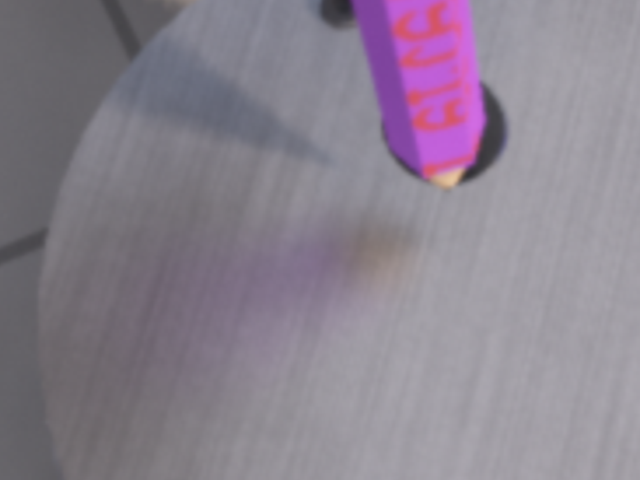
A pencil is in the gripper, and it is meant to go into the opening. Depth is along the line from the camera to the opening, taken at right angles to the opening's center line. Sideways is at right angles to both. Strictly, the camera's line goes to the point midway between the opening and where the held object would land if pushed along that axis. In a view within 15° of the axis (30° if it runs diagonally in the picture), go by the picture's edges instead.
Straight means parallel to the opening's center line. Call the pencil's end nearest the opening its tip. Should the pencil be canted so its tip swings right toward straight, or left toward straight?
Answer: Left
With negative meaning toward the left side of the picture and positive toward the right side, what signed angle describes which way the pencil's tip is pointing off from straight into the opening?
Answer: +17°
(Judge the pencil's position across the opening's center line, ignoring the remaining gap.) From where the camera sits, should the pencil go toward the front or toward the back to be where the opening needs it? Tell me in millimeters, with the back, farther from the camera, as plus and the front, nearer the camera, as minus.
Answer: +8.3 mm
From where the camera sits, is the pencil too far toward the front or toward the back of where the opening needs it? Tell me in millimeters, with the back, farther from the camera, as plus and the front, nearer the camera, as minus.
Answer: -8.3 mm
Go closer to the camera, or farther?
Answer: Farther.
